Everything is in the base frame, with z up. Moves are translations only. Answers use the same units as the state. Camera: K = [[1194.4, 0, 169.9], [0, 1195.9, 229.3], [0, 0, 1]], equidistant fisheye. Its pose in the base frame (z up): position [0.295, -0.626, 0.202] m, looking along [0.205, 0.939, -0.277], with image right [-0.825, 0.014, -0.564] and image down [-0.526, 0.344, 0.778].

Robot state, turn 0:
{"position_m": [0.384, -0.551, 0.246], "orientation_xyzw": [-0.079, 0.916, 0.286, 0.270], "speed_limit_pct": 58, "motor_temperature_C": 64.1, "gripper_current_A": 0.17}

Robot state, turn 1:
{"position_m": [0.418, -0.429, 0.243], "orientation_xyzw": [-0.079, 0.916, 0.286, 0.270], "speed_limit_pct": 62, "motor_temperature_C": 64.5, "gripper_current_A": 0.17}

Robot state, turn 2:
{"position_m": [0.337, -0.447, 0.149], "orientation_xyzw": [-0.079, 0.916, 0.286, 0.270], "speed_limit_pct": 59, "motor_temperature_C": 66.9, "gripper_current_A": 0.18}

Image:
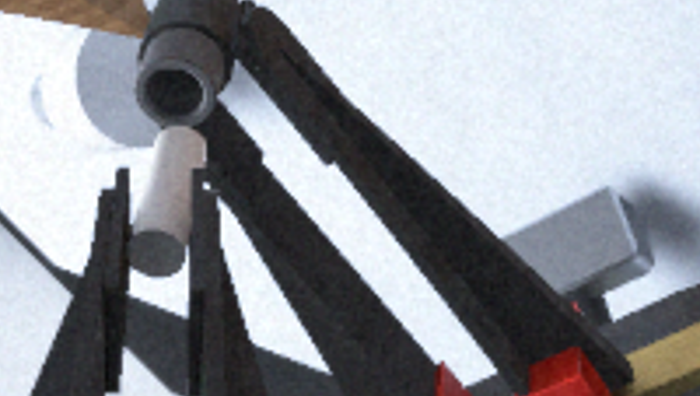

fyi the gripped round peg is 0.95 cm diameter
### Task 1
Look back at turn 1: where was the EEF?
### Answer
[0.418, -0.429, 0.243]
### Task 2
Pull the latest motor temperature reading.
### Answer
66.9 C
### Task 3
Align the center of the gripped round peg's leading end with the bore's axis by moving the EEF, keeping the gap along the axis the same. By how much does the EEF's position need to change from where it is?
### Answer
[0.004, -0.006, -0.002]
